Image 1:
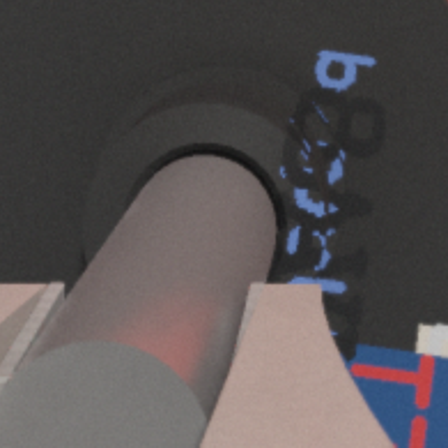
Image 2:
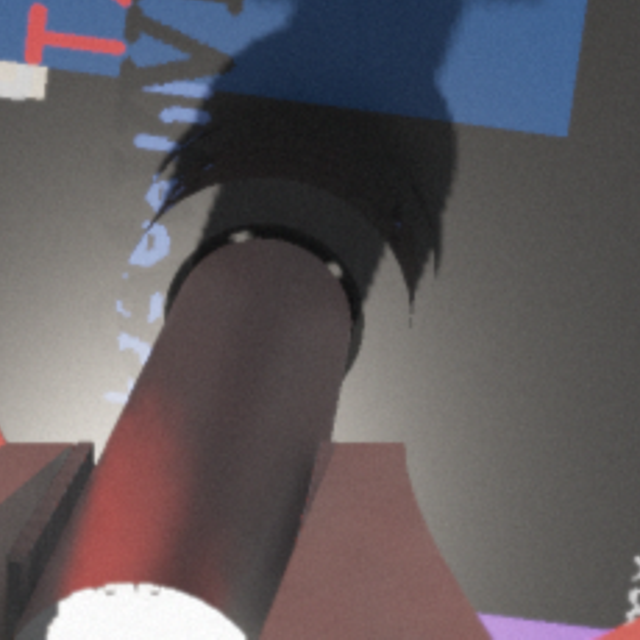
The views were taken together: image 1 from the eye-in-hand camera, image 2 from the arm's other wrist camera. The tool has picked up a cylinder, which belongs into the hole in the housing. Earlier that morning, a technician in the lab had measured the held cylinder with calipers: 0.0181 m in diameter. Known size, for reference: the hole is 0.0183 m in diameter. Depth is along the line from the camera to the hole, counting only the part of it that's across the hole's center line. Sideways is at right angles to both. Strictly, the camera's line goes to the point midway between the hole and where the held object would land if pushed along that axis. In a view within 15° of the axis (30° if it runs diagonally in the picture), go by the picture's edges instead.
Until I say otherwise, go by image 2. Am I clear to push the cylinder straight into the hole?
Yes. It's lined up and straight, so slide it straight in.
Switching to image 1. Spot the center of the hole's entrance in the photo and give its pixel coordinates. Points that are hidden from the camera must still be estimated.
(204, 228)
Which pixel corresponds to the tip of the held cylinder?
(202, 231)
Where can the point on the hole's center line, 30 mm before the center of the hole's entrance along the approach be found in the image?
(156, 332)
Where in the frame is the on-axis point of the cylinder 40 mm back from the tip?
(131, 387)
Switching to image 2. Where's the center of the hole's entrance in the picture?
(263, 320)
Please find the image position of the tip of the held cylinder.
(262, 324)
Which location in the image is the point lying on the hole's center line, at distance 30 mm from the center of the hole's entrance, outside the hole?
(205, 497)
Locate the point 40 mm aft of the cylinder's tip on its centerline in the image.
(175, 588)
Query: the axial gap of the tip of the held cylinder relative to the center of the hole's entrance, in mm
1.0 mm
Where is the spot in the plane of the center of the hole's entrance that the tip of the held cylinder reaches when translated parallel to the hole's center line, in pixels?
(263, 320)
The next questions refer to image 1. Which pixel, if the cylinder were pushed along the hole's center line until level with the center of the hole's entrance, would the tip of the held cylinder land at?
(204, 228)
